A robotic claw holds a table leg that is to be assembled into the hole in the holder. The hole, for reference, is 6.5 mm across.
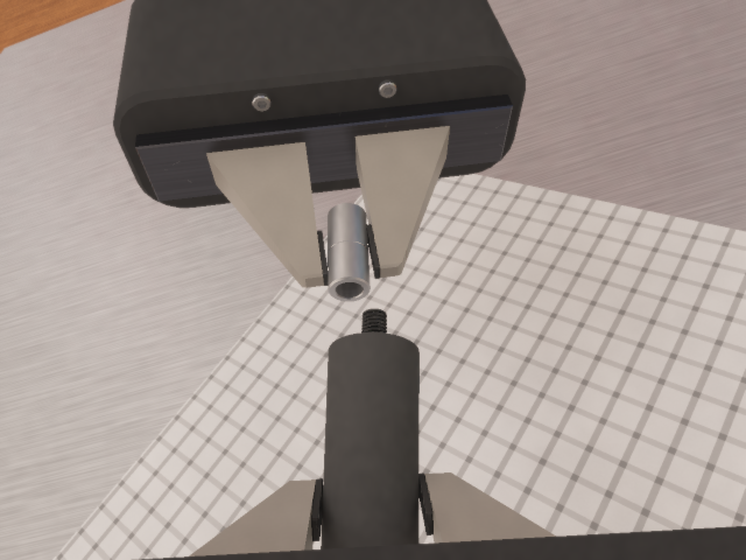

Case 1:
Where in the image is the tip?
(374, 314)

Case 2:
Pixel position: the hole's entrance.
(349, 290)

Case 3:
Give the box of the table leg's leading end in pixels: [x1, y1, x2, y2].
[362, 308, 386, 319]

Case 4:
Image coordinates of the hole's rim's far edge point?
(349, 298)

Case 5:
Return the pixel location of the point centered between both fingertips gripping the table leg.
(370, 485)

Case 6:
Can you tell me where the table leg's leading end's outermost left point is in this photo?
(362, 313)

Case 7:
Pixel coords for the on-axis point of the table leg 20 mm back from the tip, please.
(372, 394)

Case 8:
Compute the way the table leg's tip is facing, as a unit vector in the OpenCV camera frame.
[0.02, -0.85, 0.53]

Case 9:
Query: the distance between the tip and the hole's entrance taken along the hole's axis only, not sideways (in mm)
5.5

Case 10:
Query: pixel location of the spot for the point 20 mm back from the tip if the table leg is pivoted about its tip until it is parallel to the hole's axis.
(379, 391)

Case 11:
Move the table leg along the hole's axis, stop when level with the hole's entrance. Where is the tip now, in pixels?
(373, 295)

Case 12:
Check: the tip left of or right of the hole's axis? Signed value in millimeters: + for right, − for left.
5.7

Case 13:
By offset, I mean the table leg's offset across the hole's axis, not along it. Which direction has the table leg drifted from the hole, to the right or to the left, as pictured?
It has drifted to the right.

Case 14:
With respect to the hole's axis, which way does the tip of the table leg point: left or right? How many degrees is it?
4° right

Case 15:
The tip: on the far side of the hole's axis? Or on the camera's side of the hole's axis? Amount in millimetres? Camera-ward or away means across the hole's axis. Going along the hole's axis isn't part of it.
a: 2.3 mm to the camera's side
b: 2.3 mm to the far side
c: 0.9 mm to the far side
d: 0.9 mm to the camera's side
b

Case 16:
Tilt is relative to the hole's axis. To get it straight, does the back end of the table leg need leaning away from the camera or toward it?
Toward the camera

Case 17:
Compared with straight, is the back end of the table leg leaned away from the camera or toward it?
Away from the camera
